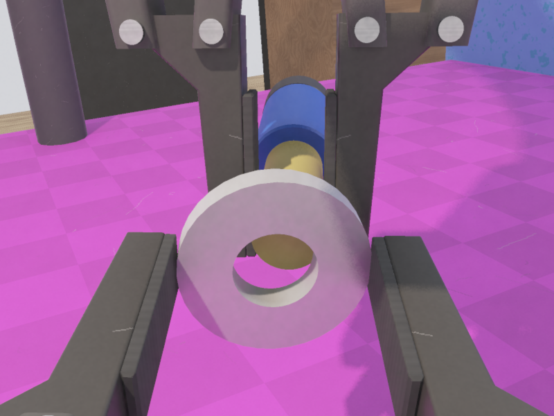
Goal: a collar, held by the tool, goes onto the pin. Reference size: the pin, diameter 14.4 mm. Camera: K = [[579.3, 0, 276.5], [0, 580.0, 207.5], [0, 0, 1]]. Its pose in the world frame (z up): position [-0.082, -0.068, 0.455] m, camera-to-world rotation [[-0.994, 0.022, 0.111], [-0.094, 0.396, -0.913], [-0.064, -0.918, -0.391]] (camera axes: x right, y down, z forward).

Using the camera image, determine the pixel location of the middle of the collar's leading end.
(272, 254)

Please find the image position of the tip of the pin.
(288, 237)

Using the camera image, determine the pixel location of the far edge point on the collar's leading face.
(265, 328)

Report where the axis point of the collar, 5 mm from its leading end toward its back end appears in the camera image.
(275, 268)

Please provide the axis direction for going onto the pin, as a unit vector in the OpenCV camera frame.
[0.06, -0.43, 0.90]

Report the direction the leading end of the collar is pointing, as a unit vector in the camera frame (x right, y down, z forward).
[-0.10, -0.45, 0.89]

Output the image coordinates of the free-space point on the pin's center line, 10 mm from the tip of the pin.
(285, 264)

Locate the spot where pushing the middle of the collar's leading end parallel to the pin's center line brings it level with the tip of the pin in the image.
(273, 243)

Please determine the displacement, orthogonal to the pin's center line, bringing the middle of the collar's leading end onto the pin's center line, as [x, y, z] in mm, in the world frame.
[-2.8, -0.1, 1.2]

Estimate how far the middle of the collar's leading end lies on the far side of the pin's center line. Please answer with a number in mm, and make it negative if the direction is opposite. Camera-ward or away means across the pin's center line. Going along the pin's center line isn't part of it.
1.6

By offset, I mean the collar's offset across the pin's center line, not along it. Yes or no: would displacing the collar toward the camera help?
Yes

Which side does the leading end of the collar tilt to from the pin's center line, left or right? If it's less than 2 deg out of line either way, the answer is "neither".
left

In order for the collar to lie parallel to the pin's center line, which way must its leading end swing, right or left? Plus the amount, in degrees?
9 deg right

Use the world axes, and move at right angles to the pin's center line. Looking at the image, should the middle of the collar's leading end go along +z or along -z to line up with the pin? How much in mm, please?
1.2 mm +z

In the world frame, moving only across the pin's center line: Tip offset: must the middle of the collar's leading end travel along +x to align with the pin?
no

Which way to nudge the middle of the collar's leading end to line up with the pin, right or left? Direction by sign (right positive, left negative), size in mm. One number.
2.6

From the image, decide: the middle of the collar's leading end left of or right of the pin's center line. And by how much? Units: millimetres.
2.6 mm left

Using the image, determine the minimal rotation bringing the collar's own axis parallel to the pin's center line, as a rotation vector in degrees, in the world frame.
[2, 0, -9]
